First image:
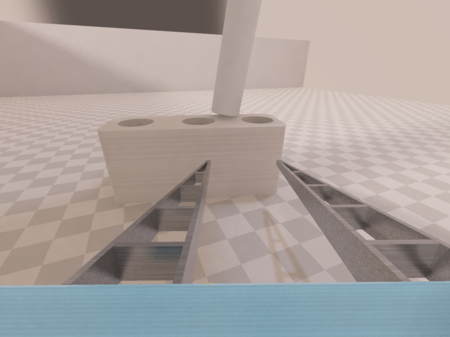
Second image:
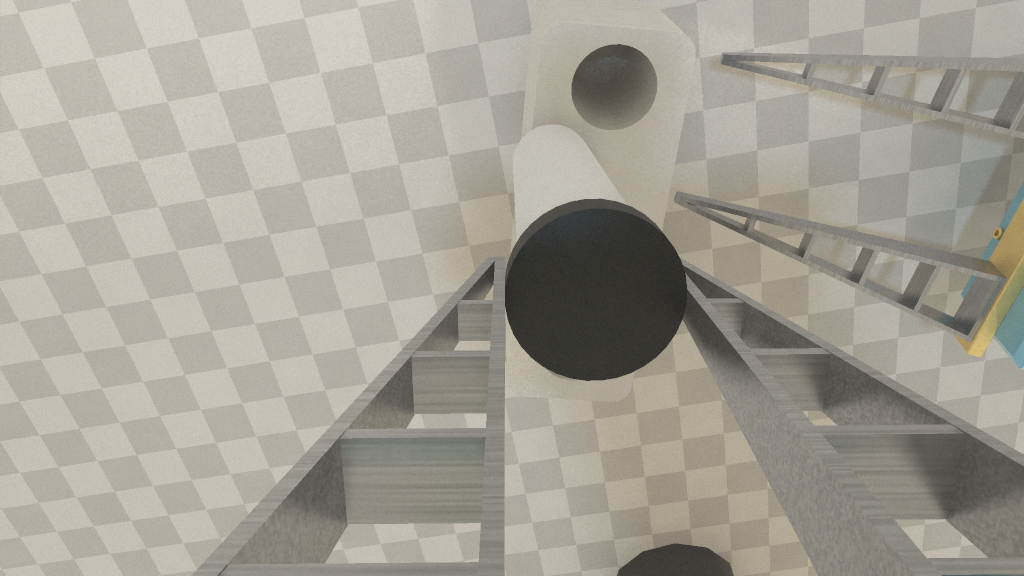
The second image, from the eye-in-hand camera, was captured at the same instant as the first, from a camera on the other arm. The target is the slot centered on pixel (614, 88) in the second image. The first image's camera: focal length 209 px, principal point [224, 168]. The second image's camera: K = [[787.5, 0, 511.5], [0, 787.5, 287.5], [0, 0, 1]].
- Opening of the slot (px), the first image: [257, 119]
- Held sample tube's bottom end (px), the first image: [224, 113]
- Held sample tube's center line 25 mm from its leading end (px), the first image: [230, 84]
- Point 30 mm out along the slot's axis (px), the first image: [259, 81]
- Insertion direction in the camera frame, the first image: [-0.01, 0.90, 0.44]
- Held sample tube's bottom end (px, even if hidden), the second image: [551, 163]
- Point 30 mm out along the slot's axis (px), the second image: [627, 115]
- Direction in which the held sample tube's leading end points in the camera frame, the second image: [-0.01, -0.32, 0.95]
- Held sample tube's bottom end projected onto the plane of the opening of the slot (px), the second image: [551, 160]
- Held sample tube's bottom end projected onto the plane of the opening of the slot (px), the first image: [224, 115]

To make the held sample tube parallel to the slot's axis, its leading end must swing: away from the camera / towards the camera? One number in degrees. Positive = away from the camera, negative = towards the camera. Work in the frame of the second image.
-9.6

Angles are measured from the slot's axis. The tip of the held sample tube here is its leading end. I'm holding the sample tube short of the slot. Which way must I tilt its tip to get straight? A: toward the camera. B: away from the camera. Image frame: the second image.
A

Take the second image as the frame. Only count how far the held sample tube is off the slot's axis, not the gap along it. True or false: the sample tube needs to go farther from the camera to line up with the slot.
False

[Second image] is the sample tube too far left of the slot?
yes
